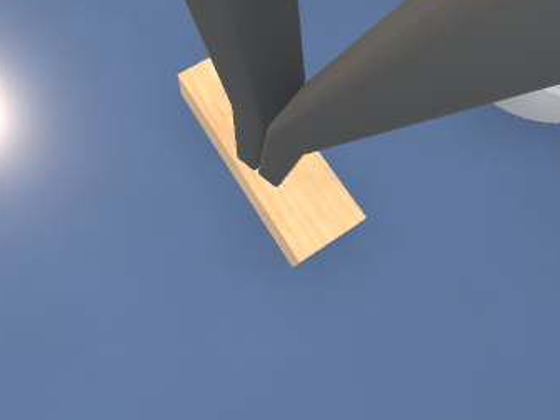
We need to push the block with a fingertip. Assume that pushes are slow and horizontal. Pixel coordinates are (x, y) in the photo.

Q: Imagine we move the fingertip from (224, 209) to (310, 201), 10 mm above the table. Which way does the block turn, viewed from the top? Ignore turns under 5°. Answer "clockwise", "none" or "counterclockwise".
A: counterclockwise

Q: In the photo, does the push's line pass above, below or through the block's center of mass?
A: Below it

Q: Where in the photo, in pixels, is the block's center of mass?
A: (264, 149)
